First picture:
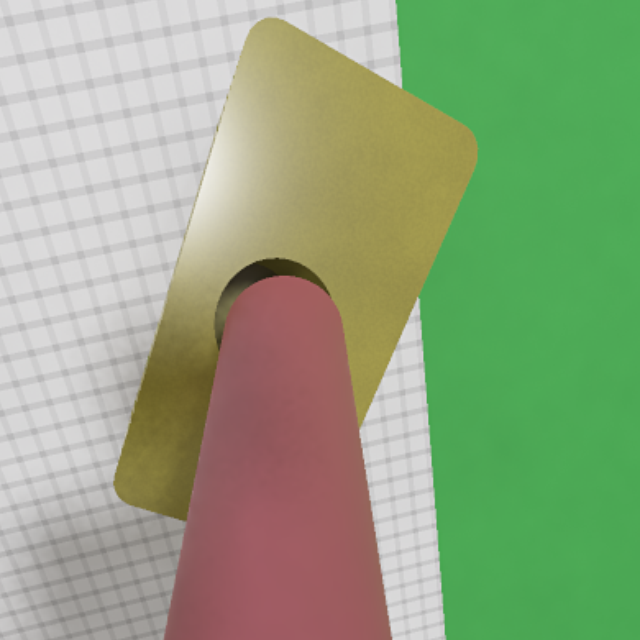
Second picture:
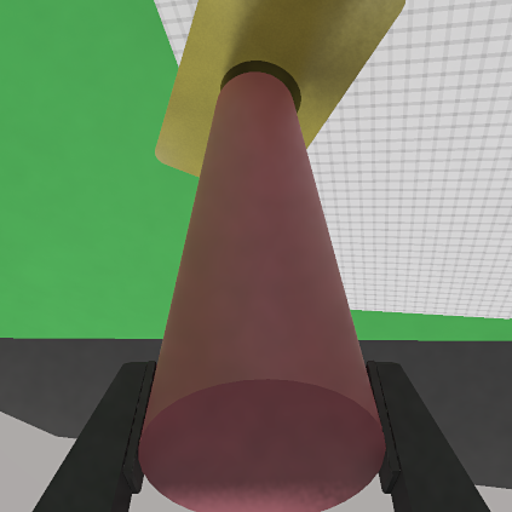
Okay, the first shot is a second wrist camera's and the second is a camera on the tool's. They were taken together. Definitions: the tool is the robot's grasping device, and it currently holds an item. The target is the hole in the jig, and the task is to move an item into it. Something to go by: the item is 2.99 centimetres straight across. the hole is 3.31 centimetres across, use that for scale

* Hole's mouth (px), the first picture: (276, 326)
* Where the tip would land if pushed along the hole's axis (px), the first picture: (276, 333)
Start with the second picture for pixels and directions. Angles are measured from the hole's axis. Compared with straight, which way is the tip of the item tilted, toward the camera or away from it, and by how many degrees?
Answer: Away from the camera, 20.8°
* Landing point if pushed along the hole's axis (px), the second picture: (260, 93)
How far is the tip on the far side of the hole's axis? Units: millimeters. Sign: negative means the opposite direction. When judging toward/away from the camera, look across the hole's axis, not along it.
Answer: -1.8
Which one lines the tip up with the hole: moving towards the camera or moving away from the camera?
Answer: Away
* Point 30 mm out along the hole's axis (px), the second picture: (246, 147)
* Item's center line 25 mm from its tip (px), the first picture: (282, 386)
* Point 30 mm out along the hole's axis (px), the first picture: (298, 337)
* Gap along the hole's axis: 11.6 mm
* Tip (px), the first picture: (283, 337)
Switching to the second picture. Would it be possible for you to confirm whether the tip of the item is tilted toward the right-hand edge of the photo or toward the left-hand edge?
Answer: It is tilted toward the left-hand edge.
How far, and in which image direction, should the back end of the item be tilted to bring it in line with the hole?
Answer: 5.6° to the left
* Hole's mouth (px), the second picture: (260, 96)
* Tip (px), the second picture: (255, 111)
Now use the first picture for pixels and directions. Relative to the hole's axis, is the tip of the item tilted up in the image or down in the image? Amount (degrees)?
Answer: 18.8° up
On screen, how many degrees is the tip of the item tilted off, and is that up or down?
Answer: 18.8°, up
